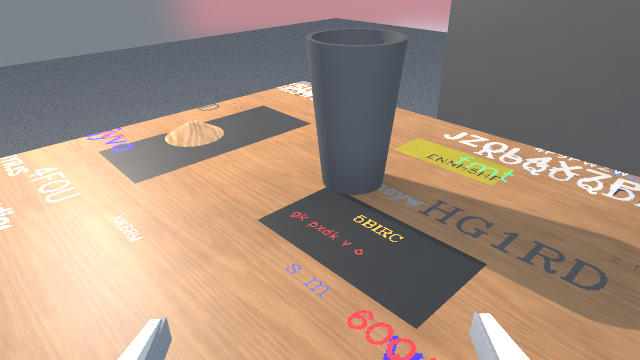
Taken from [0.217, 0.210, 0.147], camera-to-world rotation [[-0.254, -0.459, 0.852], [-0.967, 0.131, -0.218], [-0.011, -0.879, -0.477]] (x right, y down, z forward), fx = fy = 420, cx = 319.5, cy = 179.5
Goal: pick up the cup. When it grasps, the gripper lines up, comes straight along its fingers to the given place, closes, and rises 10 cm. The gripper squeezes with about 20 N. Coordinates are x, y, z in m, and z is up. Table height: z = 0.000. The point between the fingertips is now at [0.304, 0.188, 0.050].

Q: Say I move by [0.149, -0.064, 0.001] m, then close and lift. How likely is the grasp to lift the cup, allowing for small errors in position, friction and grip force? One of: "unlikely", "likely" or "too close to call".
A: unlikely

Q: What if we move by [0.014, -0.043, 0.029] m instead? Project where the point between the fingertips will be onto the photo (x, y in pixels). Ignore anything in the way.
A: [438, 199]
